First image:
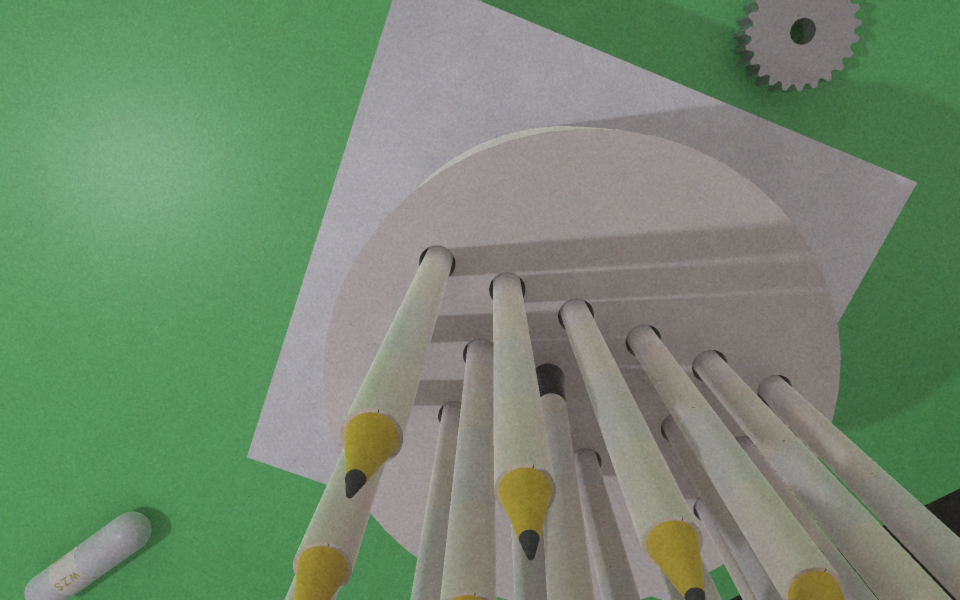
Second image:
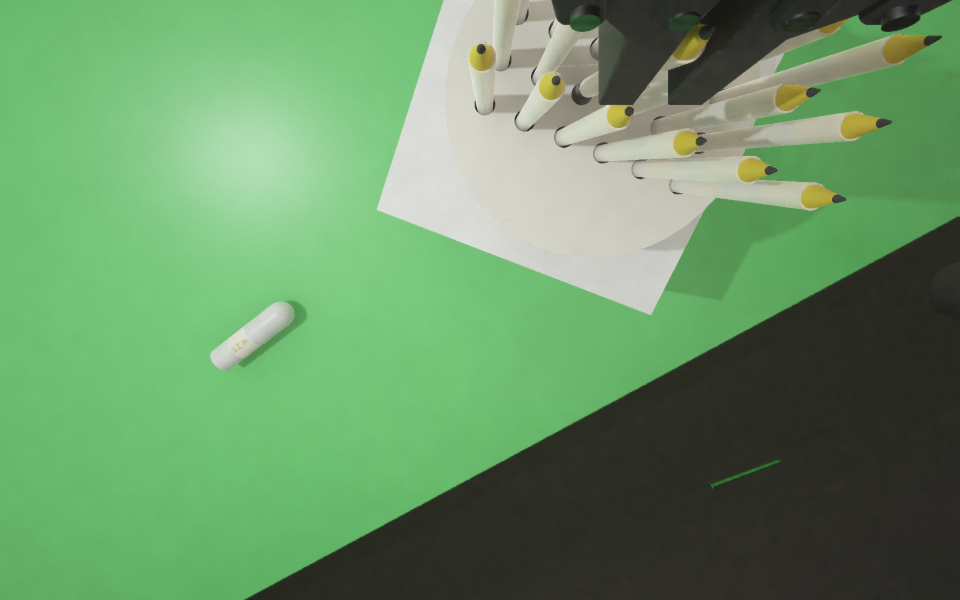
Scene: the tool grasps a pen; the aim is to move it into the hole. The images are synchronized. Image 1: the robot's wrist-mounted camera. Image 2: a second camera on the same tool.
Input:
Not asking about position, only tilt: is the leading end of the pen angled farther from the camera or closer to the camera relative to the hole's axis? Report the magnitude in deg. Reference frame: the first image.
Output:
4 degrees closer
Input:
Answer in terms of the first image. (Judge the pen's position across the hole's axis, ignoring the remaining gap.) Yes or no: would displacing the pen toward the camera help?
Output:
No
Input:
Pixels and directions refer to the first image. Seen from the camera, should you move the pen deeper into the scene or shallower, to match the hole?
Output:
Deeper
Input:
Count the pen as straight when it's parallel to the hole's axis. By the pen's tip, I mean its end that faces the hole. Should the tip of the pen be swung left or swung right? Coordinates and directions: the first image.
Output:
It should be swung left.
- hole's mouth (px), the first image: [547, 379]
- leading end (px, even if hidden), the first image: [548, 380]
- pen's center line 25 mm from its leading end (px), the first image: [553, 430]
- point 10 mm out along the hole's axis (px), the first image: [550, 394]
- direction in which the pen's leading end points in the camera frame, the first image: [0.05, -0.34, 0.94]
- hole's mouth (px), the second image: [582, 93]
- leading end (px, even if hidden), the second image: [583, 90]
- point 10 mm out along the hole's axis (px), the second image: [586, 90]
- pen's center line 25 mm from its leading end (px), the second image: [593, 85]
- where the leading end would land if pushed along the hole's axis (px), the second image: [582, 91]
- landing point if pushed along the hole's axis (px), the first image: [547, 376]
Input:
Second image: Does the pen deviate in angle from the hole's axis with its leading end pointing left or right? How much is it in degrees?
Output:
2 degrees right
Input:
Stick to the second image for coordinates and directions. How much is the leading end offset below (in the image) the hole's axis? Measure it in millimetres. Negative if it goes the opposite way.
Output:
-1
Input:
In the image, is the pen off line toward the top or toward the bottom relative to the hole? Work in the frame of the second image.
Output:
Toward the top
